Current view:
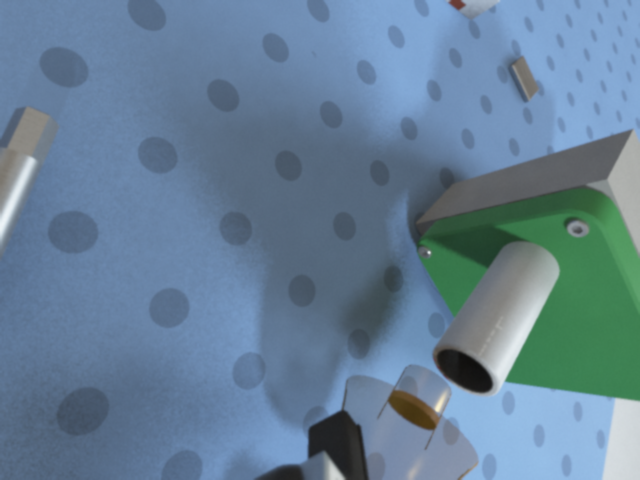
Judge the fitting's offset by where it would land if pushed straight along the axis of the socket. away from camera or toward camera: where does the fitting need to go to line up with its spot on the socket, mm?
toward camera, 10 mm
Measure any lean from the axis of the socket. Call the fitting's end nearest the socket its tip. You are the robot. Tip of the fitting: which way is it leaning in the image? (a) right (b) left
b
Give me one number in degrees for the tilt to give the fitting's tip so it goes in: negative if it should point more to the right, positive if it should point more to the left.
-5°
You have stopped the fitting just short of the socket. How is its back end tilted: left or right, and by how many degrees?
Right, 5°
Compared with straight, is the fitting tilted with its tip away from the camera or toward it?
It's tilted with its tip toward the camera.
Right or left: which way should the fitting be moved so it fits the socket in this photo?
right
